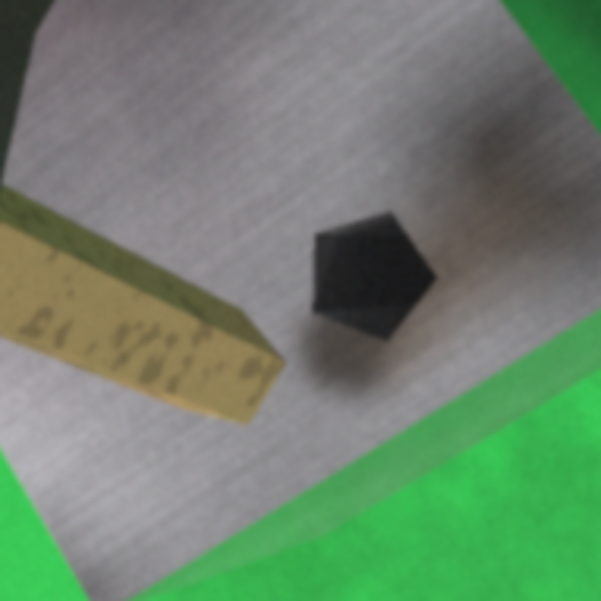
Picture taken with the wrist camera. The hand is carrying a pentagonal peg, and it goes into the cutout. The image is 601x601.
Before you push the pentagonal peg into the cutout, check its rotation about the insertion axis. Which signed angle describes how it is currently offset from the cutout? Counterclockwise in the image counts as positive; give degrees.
+9°

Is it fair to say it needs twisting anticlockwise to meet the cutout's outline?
No

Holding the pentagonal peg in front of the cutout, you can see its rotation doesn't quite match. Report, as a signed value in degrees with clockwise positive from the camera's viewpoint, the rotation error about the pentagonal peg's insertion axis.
-9 degrees

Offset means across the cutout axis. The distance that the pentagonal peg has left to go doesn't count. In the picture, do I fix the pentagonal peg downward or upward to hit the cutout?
Fix it upward in the picture.

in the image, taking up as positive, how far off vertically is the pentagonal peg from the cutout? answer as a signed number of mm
-6 mm

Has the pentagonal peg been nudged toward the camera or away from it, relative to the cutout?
Away from it

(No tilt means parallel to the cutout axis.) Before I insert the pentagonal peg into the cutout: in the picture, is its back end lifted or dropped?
Lifted

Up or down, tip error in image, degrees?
Down 13°

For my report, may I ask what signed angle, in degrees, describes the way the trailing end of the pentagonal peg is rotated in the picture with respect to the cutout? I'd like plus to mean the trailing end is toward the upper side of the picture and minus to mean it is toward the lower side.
+13°
